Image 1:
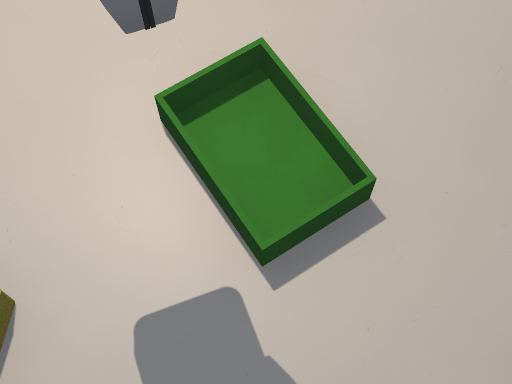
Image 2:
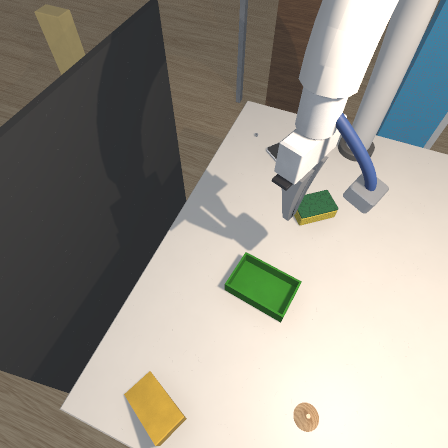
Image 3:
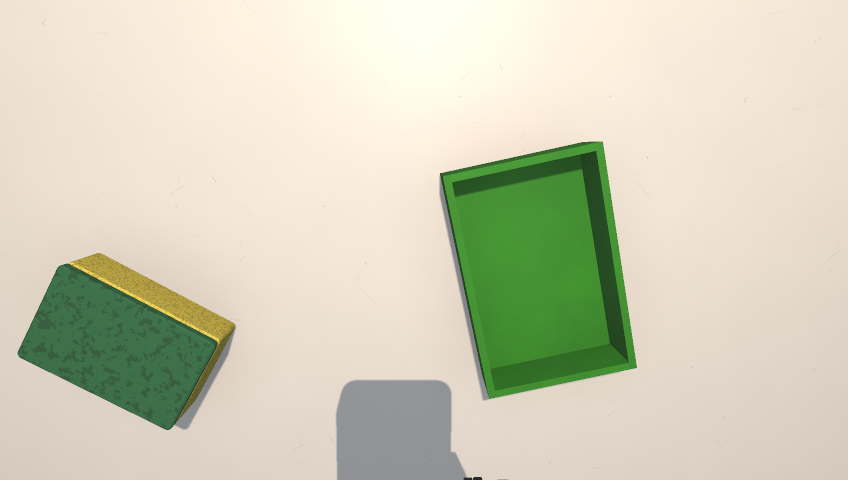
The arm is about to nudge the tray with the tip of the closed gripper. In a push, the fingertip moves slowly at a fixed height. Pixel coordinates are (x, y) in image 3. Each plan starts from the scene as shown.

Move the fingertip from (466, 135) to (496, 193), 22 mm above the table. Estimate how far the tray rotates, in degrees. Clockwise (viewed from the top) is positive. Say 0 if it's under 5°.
0

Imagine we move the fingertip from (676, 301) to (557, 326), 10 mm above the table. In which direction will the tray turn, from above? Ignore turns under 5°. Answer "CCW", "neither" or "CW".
CW

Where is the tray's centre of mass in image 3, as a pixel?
(534, 267)

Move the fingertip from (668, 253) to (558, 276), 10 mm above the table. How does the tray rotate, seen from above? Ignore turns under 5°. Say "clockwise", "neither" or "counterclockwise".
clockwise

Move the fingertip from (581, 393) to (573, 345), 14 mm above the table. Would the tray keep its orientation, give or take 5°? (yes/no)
yes

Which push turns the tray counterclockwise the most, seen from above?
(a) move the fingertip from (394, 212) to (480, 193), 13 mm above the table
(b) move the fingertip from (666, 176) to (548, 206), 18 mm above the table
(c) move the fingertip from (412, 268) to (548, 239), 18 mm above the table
(b)
